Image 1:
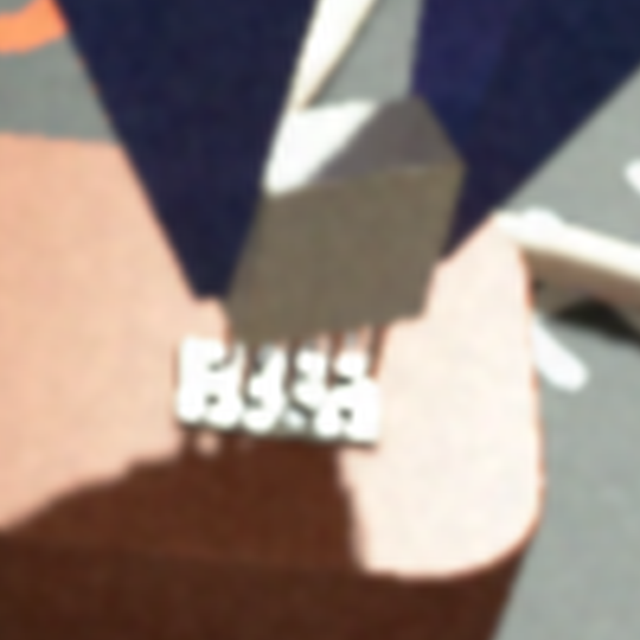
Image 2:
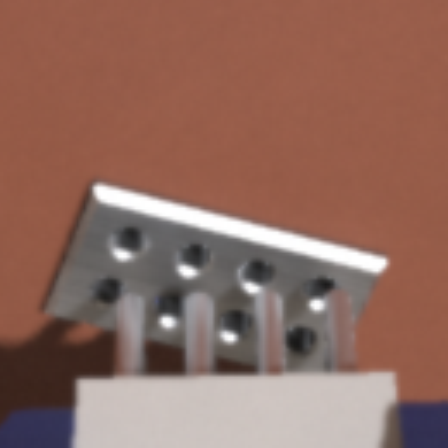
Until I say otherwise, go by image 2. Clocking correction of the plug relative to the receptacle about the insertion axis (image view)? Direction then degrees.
CW 20.0 deg
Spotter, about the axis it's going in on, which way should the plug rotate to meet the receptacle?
Clockwise
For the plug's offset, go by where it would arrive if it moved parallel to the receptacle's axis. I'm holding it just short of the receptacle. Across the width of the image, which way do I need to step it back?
To the left.
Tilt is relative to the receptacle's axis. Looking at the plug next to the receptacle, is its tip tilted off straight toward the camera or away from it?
Its tip is tilted off away from the camera.
